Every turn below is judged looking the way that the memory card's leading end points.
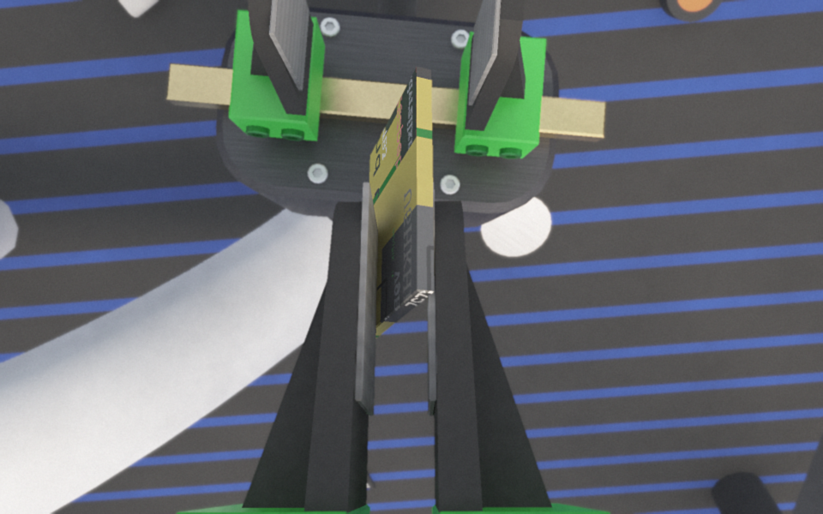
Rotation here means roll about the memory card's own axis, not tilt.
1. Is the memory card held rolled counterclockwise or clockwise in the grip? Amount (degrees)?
20 deg clockwise

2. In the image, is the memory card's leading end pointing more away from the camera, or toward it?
away

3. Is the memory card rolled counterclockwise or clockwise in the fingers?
clockwise
